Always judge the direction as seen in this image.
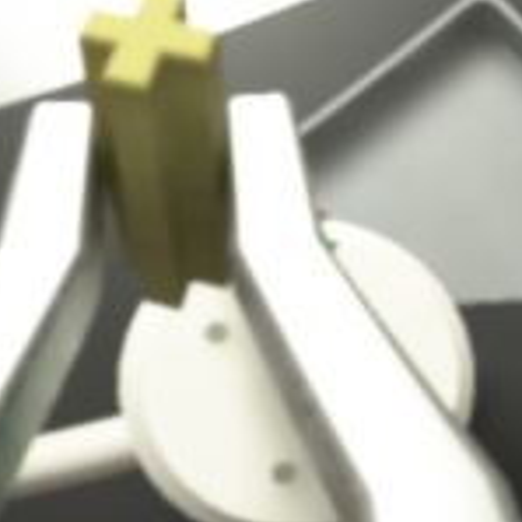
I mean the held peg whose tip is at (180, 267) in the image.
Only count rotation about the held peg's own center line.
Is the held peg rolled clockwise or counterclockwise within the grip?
Clockwise

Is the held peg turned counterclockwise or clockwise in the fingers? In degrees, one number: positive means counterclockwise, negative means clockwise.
-16.9
